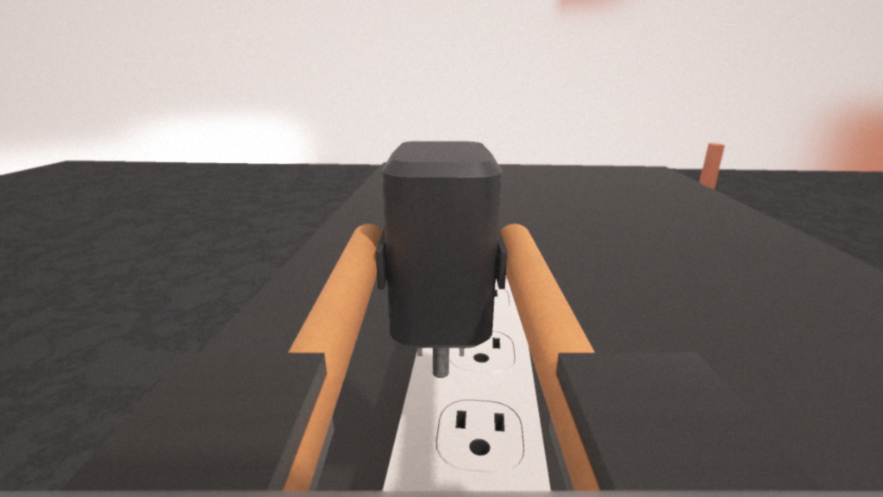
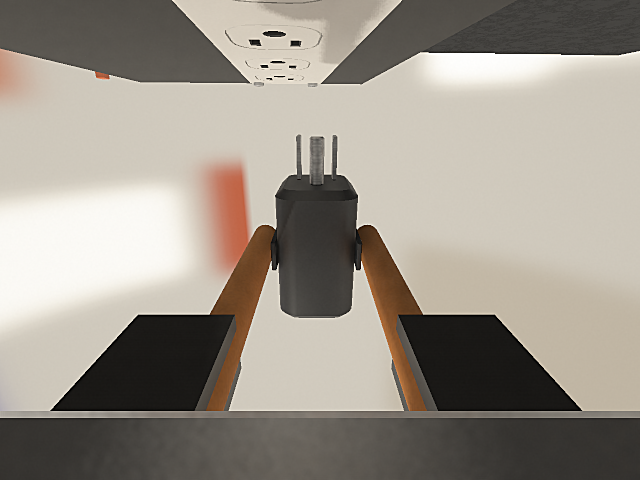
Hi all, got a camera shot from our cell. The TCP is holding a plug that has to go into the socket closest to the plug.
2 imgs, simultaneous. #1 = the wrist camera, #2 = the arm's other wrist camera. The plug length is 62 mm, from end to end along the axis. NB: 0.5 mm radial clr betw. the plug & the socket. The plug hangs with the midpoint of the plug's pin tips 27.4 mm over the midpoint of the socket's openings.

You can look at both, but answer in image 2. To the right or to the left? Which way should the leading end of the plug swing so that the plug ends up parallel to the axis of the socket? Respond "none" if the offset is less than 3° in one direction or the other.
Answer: none

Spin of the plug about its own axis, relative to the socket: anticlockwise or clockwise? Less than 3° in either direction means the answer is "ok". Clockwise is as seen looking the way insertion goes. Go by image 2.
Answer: Anticlockwise
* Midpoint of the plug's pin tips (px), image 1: (440,361)
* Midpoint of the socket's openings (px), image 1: (479,432)
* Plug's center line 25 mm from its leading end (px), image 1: (441,286)
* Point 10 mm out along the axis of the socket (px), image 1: (481,408)
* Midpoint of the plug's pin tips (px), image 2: (316,135)
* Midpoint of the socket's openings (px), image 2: (275,39)
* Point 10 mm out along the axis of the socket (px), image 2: (276,77)
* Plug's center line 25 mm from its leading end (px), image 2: (316,208)
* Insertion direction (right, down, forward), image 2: [0.00, -0.93, -0.38]
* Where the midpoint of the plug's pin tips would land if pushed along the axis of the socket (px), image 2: (317,39)
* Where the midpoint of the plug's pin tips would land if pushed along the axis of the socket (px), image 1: (440,431)
